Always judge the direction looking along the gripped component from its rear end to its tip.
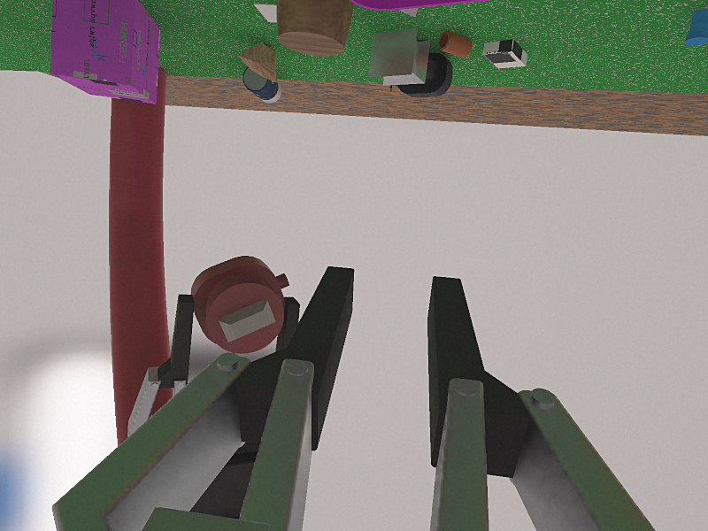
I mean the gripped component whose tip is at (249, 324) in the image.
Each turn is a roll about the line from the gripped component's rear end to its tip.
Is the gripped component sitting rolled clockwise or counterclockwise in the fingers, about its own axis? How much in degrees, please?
26° clockwise
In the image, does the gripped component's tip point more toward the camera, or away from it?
Toward
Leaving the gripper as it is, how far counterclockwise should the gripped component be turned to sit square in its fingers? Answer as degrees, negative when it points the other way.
+26
